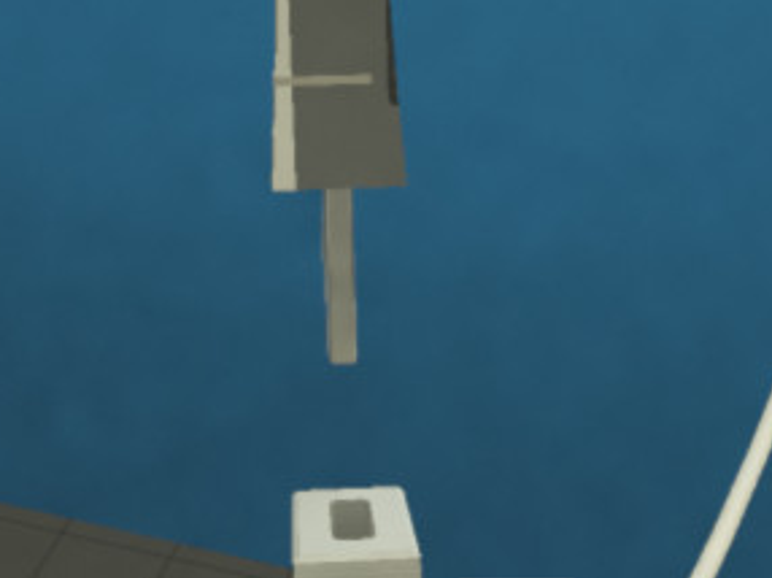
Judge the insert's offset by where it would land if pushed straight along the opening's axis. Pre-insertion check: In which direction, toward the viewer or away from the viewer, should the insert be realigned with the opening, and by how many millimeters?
Toward the viewer, 11.4 mm
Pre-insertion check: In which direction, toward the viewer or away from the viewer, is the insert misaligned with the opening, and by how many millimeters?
Away from the viewer, 11.4 mm
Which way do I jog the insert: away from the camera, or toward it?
toward
